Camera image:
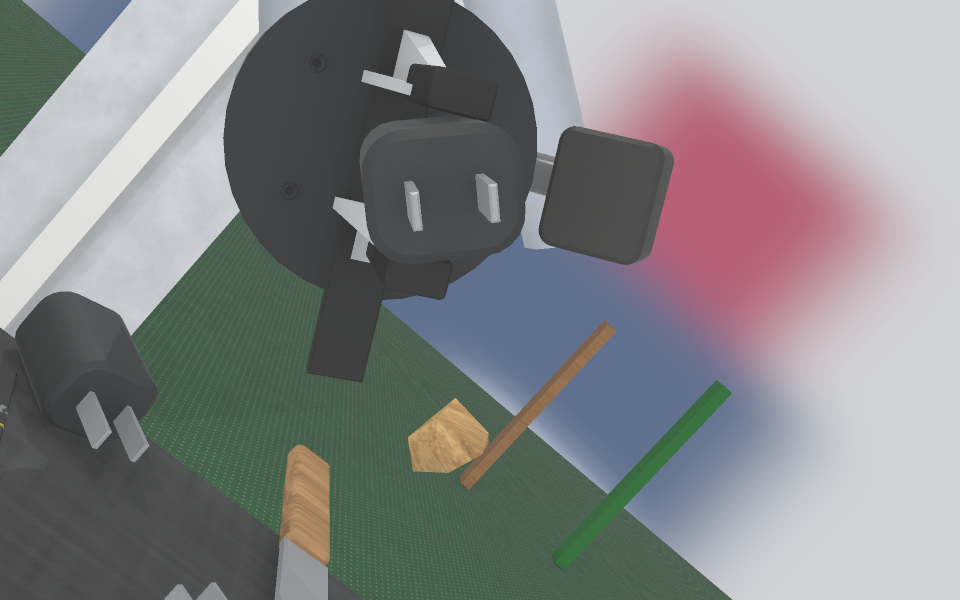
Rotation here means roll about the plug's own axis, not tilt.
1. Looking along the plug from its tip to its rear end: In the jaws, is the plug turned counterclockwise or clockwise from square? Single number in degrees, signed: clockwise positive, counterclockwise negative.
-20
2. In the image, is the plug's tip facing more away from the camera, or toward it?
Toward
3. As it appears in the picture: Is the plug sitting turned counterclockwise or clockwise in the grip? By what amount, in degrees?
Counterclockwise, 20 deg
